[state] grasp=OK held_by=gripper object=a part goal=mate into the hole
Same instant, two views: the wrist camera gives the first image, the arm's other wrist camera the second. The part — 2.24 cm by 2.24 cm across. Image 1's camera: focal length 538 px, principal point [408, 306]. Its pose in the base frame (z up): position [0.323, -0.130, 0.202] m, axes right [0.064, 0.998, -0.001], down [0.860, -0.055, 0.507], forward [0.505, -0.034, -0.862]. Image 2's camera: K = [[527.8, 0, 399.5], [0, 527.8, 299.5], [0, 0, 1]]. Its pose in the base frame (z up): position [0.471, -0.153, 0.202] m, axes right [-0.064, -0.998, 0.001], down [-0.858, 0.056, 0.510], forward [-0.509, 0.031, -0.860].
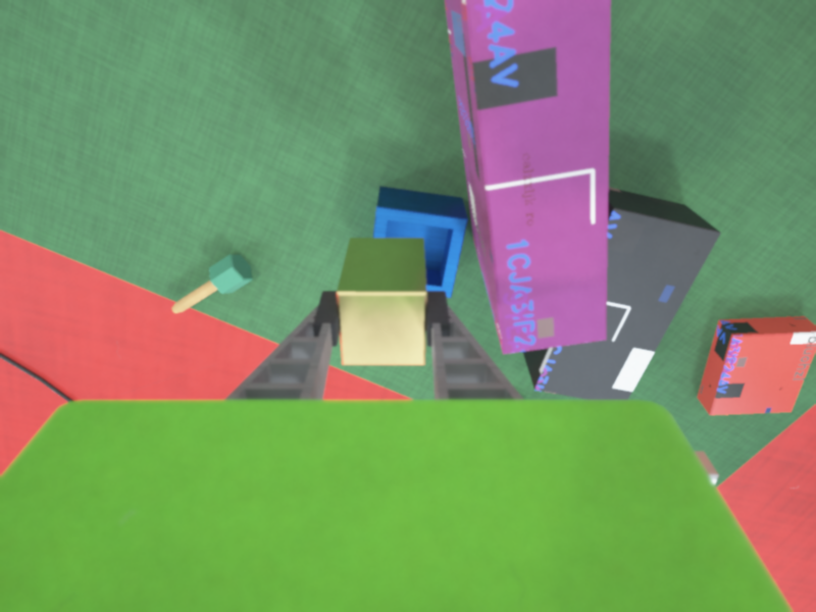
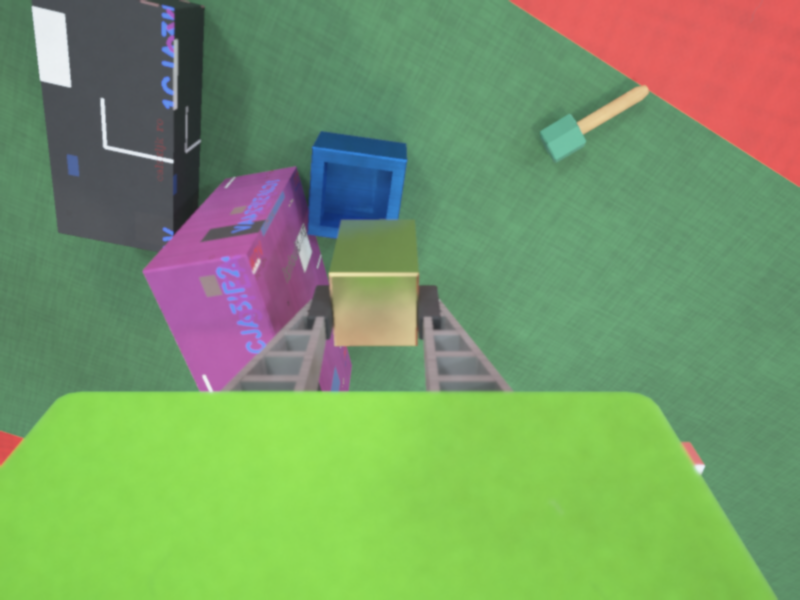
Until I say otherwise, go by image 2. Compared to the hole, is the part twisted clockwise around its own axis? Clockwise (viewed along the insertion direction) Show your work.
Across its tip, its midline runs from [345, 252] to [412, 252]
Matched to the hole, that would run from [345, 247] to [412, 256]
So it's rolled about 8° counterclockwise
Answer: no

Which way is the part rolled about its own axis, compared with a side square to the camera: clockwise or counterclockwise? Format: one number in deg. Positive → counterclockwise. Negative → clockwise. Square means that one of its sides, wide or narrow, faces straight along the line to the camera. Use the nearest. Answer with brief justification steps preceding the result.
Across its tip, its midline runs from [345, 252] to [412, 252]
Square to the camera, that would run from [345, 249] to [412, 254]
So it's rolled about 5° counterclockwise
Answer: +5

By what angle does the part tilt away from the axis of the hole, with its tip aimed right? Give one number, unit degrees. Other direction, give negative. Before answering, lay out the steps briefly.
Tip at [378, 252]
30 mm back along its center line: [375, 301]
If it were straight, that would be at [375, 300]
The difference has a component of 0.5 px right
At about 3.74 px/mm, that's 0.5 / 3.74 = 0.1 mm
Its back end leans asin(0.1 / 30) = 0° that way
Answer: 0

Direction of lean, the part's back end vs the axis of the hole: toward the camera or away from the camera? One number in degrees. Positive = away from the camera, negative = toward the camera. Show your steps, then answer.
Tip at [378, 252]
30 mm back along its center line: [375, 301]
If it were straight, that would be at [375, 300]
The difference has a component of 0.4 px away from the camera
At about 3.21 px/mm, that's 0.4 / 3.21 = 0.1 mm
Its back end leans asin(0.1 / 30) = 0° that way
Answer: 0

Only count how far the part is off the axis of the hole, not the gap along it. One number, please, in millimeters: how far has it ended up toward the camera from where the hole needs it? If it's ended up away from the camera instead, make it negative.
-6.0 mm

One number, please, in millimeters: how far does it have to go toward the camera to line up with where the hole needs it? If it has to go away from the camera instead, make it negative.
+6.0 mm

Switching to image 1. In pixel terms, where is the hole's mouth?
[415, 254]

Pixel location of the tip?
[387, 269]

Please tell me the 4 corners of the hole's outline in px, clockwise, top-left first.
[387, 220], [453, 229], [442, 287], [379, 279]

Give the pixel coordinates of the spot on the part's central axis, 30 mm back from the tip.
[383, 319]

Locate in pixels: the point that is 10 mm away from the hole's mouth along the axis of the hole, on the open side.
[416, 266]

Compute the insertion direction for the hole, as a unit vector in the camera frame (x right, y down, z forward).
[0.00, -0.51, 0.86]

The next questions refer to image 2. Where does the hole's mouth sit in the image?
[355, 199]

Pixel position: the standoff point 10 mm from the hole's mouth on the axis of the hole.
[353, 209]

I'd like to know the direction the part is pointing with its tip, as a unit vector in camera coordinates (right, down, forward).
[0.00, -0.51, 0.86]

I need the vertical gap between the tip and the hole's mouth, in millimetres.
27.4 mm

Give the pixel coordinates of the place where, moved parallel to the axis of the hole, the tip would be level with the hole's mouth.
[381, 219]

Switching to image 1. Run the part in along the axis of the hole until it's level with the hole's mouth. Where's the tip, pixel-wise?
[390, 235]
